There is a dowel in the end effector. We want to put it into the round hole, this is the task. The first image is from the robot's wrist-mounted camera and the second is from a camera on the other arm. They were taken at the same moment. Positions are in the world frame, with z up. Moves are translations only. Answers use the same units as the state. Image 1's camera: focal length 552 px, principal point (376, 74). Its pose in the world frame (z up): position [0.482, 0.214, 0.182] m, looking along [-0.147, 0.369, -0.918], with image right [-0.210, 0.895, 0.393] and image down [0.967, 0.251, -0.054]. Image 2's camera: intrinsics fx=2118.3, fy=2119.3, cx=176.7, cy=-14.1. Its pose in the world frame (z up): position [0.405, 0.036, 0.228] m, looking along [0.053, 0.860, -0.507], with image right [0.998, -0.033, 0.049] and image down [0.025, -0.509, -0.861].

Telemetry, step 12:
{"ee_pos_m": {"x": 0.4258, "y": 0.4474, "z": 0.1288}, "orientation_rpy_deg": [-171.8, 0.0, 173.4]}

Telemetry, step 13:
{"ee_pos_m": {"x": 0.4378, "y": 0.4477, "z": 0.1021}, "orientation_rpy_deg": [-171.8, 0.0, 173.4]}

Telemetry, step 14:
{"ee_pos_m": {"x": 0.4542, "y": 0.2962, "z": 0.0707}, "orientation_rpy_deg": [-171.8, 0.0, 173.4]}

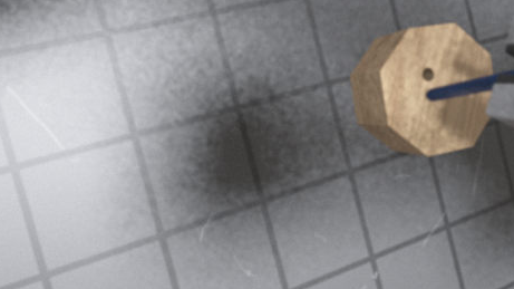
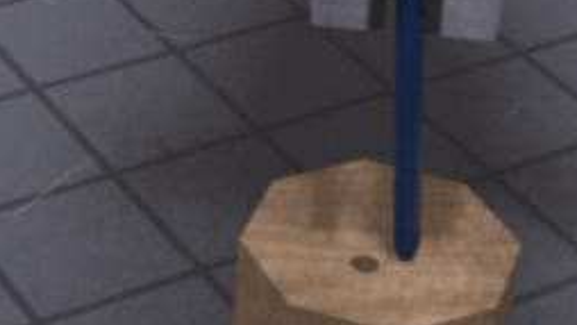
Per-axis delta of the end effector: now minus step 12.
{"x": 0.0284, "y": -0.1512, "z": -0.0581}
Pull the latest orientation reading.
[-171.8, 0.0, 173.4]
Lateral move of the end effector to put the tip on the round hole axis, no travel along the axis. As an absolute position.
{"x": 0.4476, "y": 0.2947, "z": 0.0707}
